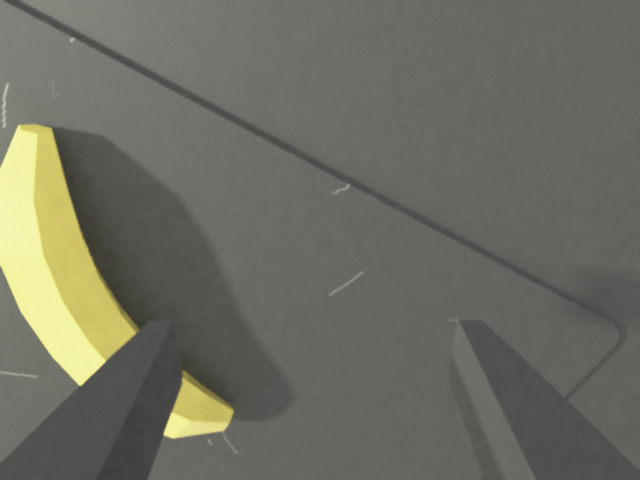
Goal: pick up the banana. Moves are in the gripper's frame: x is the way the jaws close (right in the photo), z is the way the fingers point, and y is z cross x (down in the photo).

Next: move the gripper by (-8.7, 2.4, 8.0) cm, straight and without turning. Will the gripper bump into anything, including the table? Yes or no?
Yes

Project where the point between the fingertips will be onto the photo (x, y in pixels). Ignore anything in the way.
(99, 270)
